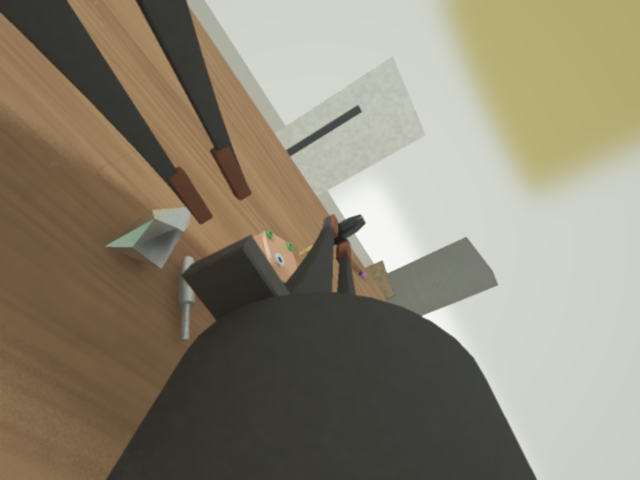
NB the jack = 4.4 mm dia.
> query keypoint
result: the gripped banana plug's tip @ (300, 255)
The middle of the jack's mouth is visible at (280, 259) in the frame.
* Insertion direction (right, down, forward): [-0.86, 0.45, 0.26]
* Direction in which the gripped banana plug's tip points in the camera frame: [-0.83, 0.49, 0.28]
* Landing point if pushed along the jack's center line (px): (282, 265)
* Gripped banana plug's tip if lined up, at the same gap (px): (297, 250)
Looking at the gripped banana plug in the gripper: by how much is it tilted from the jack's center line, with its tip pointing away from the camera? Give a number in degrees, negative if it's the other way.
1
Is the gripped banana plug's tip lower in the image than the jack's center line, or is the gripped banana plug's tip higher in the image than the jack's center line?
Lower
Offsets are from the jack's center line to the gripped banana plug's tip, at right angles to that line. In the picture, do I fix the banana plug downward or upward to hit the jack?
Fix it upward in the picture.
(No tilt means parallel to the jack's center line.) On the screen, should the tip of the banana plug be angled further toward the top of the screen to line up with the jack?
Yes
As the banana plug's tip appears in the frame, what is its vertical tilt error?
Tip tilted down
